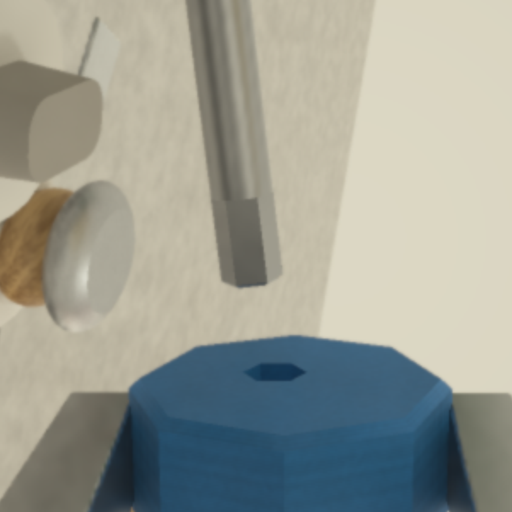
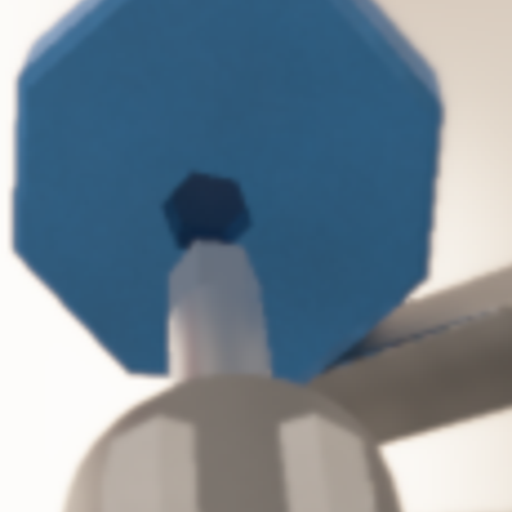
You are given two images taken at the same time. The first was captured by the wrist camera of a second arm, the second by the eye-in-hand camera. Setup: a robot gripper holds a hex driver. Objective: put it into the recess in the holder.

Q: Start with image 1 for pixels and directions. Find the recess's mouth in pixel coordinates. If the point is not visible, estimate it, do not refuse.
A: [274, 372]

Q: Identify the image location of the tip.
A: [252, 280]

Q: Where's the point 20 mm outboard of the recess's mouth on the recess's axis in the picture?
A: [273, 200]

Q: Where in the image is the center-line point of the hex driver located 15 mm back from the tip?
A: [236, 149]

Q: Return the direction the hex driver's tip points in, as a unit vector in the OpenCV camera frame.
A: [0.10, 0.97, 0.22]

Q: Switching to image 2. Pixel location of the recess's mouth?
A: [207, 214]

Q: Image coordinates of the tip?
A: [214, 279]

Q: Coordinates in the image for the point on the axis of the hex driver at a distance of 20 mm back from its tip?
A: [221, 381]

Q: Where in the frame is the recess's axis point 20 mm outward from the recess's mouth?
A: [199, 281]

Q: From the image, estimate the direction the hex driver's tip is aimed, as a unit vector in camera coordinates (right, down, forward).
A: [-0.08, -0.43, 0.90]

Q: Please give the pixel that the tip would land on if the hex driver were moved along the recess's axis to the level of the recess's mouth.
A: [217, 242]

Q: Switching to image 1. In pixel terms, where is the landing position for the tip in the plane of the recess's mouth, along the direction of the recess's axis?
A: [253, 372]

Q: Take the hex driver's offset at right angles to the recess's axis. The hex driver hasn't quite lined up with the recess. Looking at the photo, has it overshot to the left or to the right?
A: It has overshot to the left.

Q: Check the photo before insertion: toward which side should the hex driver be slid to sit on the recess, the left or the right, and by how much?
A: The right, 2.5 mm

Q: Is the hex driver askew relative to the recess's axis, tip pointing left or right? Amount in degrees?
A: 6° right

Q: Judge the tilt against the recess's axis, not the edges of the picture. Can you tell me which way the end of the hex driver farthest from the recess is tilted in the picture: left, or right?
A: Left

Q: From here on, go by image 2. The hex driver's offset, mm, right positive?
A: 0.8 mm

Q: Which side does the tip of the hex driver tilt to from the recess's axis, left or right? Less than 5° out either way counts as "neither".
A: neither

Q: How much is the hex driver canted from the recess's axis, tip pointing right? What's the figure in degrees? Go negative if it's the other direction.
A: -3
